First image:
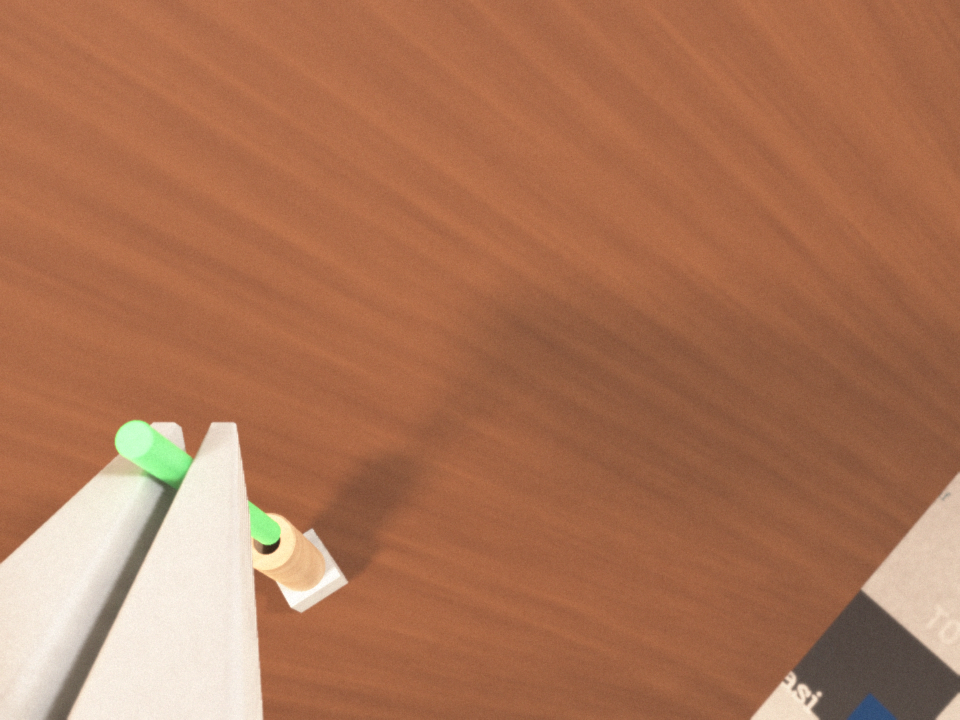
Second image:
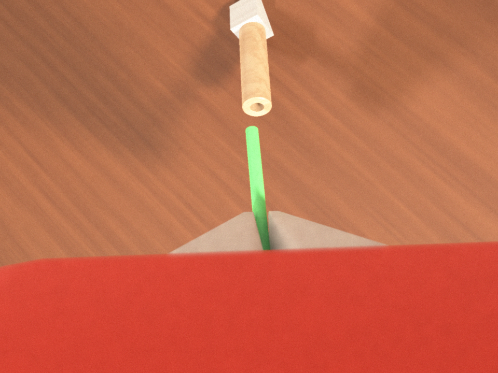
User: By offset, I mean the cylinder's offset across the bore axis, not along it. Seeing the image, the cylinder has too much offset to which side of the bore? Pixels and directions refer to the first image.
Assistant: The right

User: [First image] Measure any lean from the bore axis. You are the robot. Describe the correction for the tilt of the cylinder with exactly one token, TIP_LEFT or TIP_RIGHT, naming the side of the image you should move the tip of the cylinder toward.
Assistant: TIP_LEFT

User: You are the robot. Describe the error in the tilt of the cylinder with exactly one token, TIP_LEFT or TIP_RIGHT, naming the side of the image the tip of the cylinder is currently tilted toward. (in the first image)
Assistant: TIP_RIGHT
